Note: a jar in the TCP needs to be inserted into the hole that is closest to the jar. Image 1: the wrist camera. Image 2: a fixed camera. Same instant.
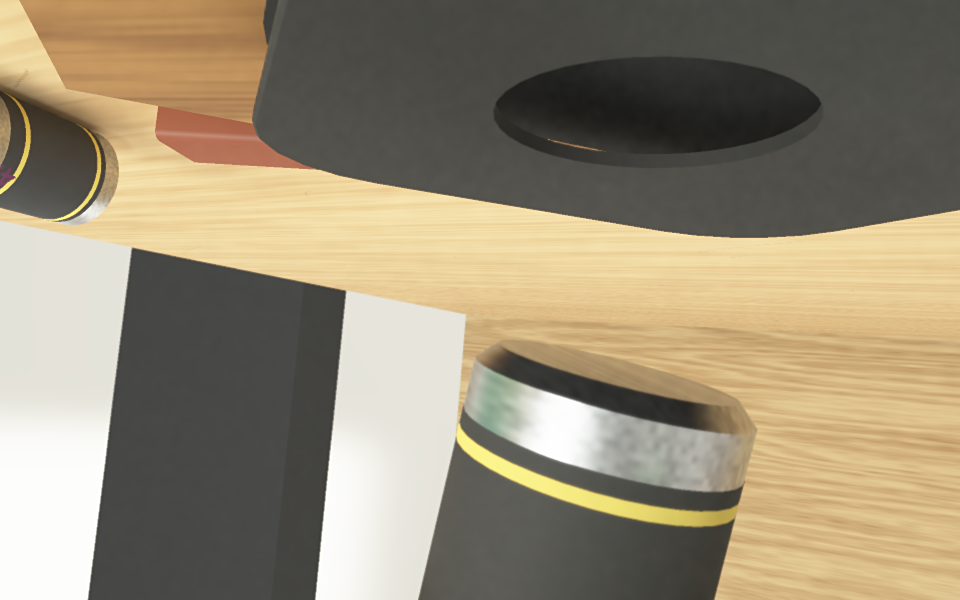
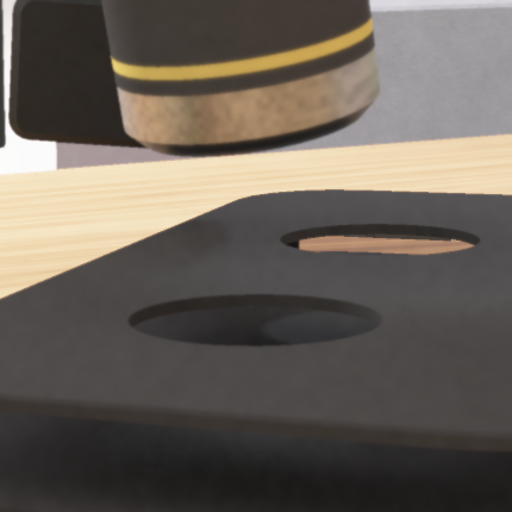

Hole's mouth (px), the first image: (649, 123)
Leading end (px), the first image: (615, 369)
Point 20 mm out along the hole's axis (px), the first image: (636, 331)
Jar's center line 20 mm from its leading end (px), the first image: (570, 554)
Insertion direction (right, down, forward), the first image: [0.08, -0.99, 0.09]
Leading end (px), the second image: (254, 124)
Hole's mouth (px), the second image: (255, 318)
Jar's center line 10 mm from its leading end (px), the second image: (240, 36)
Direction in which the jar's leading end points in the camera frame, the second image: [0.16, 0.93, 0.32]
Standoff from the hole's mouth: 23.7 mm
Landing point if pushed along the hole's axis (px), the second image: (255, 330)
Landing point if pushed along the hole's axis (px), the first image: (630, 145)

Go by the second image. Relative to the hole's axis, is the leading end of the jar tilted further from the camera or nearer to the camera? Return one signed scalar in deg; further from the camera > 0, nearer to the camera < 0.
9

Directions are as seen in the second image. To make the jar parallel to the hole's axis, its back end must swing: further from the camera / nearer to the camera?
Further

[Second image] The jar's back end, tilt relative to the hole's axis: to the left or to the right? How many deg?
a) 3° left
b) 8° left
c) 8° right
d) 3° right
b

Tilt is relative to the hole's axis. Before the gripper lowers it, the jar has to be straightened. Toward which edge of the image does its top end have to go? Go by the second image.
Right

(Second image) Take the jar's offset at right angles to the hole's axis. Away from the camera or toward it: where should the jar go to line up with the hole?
Away from it

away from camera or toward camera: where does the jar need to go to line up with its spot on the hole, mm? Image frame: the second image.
away from camera, 7.0 mm

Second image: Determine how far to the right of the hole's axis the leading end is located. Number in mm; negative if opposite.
0.0
